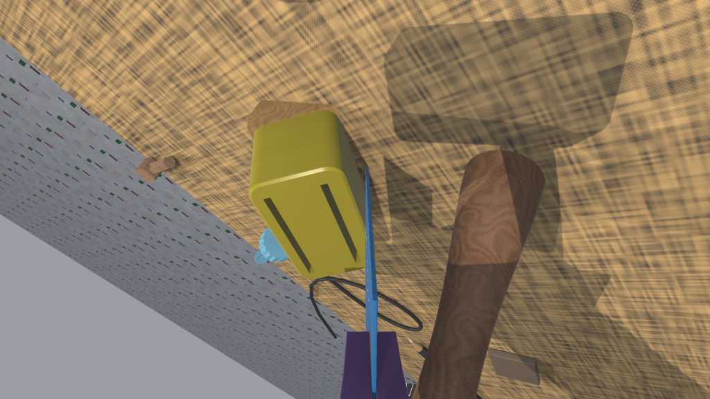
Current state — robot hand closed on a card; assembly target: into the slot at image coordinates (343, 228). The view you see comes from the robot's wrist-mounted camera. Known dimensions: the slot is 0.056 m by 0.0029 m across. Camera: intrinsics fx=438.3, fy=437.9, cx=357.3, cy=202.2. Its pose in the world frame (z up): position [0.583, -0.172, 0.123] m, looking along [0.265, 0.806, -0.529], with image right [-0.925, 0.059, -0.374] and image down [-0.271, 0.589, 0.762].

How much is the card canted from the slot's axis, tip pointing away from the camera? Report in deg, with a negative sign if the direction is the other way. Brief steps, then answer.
If it were straight, the card would be seen about 53° from end-on
It's seen about 25° from end-on
Its tail end leans 53 - 25 = 28° nearer to the camera, so its tip points further from the camera
Final answer: 28
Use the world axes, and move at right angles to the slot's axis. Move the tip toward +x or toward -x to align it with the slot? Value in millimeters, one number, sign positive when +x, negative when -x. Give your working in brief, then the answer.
Move to the right ≈ -9.1 mm, along [-0.88, 0.00, -0.47]
Move further from the camera ≈ 10.8 mm, along [-0.04, 1.00, 0.08]
x: -9.1 × -0.88 + 10.8 × -0.04 = 7.6 mm
Final answer: 7.6
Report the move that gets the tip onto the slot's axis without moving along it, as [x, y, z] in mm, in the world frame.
[7.6, 10.8, 5.1]
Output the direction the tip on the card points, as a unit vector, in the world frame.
[0.34, 0.55, -0.77]
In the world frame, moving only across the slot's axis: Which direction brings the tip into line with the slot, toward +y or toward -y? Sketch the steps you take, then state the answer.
Move to the right ≈ -9.1 mm, along [-0.88, 0.00, -0.47]
Move further from the camera ≈ 10.8 mm, along [-0.04, 1.00, 0.08]
y: -9.1 × 0.0 + 10.8 × 1.0 = 10.8 mm
Final answer: +y
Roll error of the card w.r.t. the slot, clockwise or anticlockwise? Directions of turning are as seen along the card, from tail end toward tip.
clockwise
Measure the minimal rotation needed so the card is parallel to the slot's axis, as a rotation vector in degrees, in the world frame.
[-24, -3, -13]
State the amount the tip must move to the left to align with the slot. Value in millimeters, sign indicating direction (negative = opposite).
9.1
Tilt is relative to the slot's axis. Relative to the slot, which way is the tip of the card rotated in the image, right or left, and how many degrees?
Right, 3 degrees
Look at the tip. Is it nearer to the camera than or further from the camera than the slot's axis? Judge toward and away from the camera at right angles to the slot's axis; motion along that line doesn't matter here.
nearer
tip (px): (366, 234)
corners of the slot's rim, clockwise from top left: (320, 185), (327, 183), (361, 262), (355, 263)
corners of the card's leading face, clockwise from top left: (365, 171), (368, 171), (367, 292), (365, 292)
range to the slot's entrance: 18.6 cm
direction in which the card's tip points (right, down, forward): [0.00, -0.35, 0.94]
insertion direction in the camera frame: [-0.10, -0.74, 0.66]
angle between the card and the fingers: 0°
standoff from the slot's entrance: 13.3 mm
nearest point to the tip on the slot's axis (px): (345, 253)
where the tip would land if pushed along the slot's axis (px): (363, 209)
